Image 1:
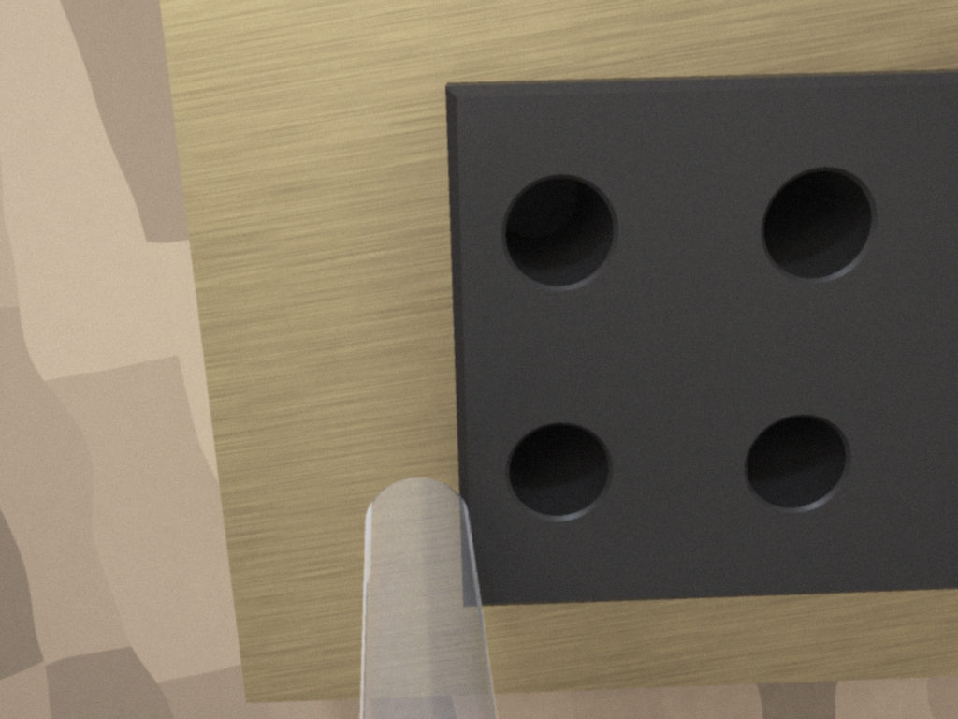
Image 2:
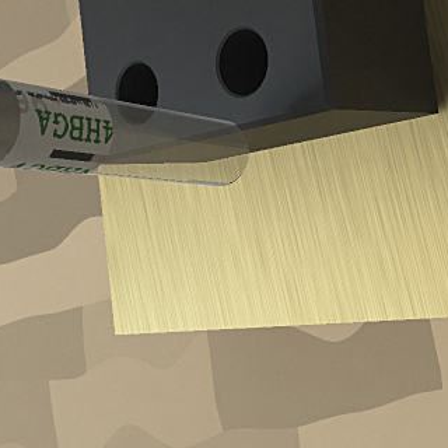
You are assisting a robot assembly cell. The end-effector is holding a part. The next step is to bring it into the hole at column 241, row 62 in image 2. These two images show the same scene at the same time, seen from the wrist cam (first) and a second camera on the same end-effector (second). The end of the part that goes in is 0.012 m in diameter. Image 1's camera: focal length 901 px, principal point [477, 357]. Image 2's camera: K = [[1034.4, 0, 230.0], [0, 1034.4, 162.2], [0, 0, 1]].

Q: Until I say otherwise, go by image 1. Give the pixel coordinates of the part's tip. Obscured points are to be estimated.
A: [417, 516]
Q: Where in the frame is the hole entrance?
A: [559, 472]
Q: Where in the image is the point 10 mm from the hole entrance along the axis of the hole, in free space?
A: [569, 509]
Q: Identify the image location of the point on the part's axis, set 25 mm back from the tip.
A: [426, 679]
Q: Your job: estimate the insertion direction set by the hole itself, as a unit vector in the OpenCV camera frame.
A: [-0.03, -0.30, 0.95]
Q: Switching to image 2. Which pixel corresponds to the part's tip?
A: [224, 153]
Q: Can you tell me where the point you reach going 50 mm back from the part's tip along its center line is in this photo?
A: [18, 125]
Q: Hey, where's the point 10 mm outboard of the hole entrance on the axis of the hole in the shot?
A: [203, 59]
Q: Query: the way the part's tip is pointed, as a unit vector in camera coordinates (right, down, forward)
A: [0.57, 0.07, 0.82]
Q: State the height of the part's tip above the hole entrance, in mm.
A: 8.6 mm
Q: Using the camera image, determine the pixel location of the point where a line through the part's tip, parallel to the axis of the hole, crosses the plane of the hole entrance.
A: [255, 153]
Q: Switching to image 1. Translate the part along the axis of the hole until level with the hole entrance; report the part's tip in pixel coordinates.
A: [419, 484]
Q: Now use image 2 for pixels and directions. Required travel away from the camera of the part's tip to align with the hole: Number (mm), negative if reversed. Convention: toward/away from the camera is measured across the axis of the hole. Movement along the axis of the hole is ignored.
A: 4.6
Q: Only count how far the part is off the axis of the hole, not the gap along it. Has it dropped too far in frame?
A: Yes
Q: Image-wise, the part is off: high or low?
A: Low
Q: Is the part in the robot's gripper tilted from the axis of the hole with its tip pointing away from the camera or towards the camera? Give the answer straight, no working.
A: away
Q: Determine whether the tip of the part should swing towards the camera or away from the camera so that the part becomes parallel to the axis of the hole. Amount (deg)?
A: towards, 8°
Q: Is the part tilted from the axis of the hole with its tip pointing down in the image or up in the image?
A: down
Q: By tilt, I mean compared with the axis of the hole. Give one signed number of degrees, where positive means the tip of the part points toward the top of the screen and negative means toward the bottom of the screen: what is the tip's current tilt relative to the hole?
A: -5
